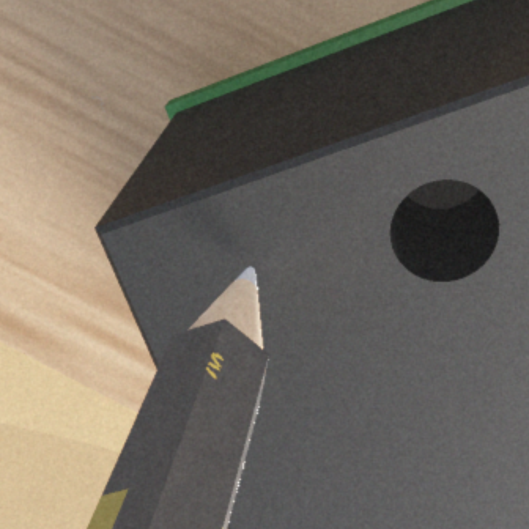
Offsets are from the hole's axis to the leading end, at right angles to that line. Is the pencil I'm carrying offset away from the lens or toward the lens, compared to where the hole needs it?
It's offset away from the lens.
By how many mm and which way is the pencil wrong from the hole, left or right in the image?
18.3 mm left
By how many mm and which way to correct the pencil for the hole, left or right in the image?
18.3 mm right
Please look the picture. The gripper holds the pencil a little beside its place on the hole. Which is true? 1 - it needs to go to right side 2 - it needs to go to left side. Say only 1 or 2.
1
